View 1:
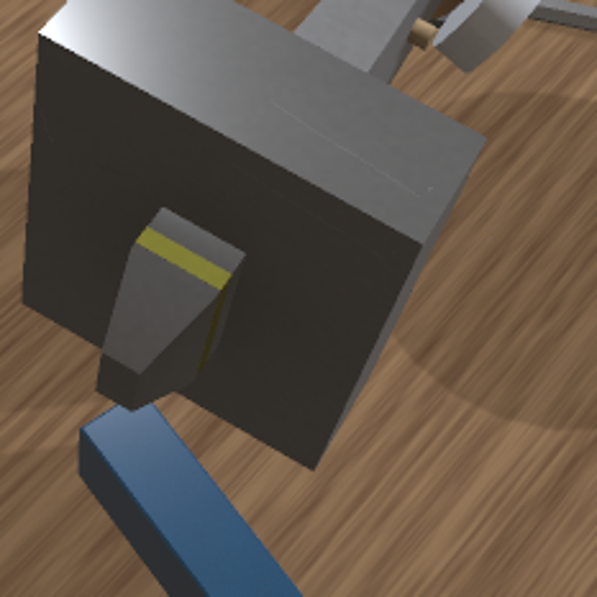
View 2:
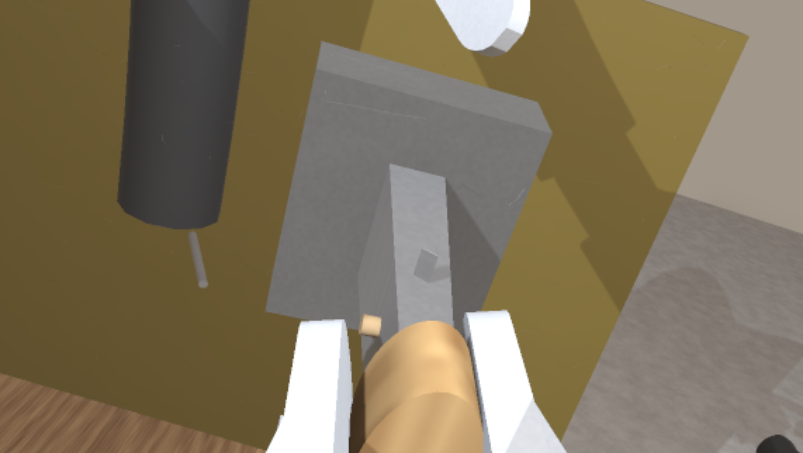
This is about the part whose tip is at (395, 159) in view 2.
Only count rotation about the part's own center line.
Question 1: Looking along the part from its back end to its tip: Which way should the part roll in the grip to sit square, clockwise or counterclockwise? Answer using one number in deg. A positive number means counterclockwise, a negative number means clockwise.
18
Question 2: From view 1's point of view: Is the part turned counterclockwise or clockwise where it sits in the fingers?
counterclockwise
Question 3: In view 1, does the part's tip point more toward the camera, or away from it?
toward
